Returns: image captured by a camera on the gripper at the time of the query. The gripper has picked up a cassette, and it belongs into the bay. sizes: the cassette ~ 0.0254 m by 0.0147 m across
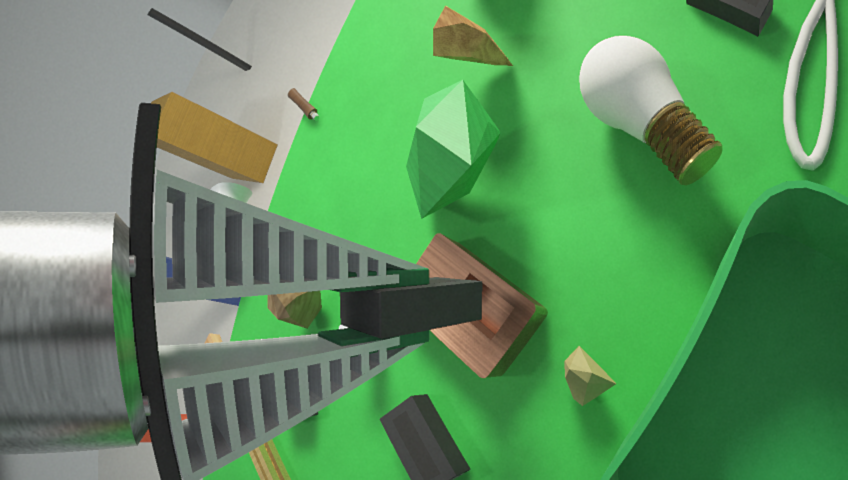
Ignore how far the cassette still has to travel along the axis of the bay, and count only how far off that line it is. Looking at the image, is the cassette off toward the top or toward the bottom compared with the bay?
It's off toward the top of the image.
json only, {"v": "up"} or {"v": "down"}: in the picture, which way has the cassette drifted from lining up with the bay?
{"v": "up"}
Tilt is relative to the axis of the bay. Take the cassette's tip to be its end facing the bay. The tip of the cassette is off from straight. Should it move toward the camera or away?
away
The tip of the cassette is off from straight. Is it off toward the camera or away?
toward
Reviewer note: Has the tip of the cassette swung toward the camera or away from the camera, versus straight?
The tip has swung 12° toward the camera.
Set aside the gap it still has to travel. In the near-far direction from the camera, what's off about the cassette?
It's too near the camera.
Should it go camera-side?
No.
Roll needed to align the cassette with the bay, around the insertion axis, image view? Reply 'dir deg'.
cw 29
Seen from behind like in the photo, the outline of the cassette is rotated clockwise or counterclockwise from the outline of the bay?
counterclockwise
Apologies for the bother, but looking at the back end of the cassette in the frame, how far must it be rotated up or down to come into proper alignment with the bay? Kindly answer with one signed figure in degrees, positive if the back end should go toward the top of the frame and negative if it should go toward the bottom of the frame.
+16°
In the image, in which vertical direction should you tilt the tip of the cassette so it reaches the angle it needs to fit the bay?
Down
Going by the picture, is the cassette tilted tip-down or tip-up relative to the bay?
tip-up
